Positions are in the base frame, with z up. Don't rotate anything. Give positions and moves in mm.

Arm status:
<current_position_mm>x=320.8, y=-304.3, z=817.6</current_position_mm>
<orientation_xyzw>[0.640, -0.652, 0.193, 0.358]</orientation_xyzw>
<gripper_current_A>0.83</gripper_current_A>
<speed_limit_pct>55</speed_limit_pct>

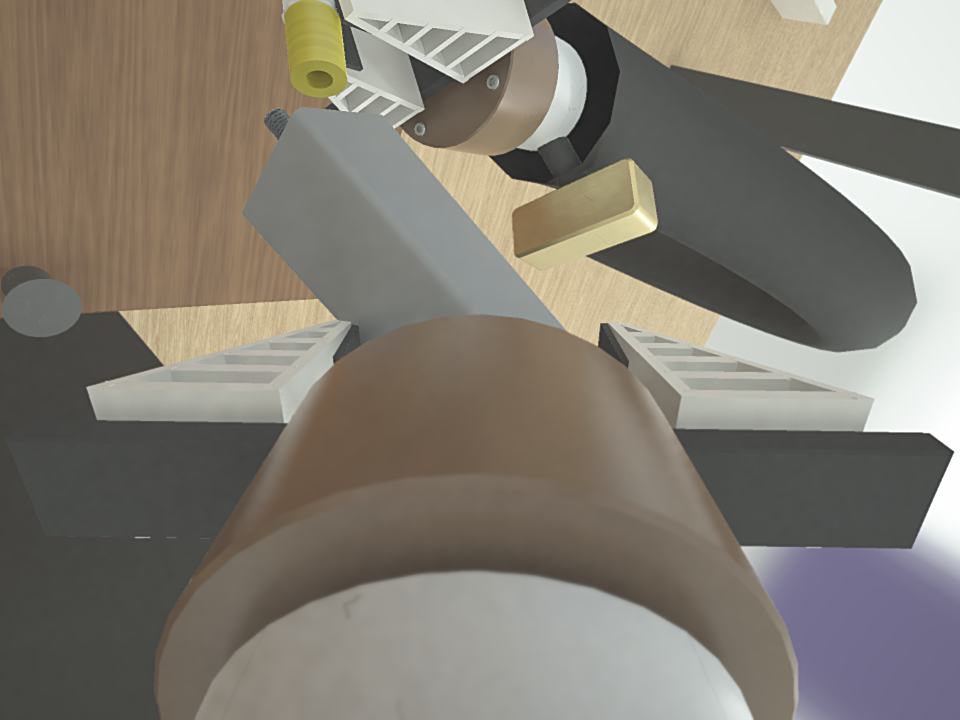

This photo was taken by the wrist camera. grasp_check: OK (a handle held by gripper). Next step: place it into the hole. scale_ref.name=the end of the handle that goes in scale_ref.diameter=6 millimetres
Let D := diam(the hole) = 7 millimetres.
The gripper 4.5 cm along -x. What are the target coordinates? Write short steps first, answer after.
Now at x=320.8, y=-304.3, z=817.6
Move by x=-45.0, y=0.0, z=0.0
x: 320.8 - 45.0 = 275.8
y: -304.3 + 0.0 = -304.3
z: 817.6 + 0.0 = 817.6
So: x=275.8, y=-304.3, z=817.6

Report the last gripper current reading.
0.83 A
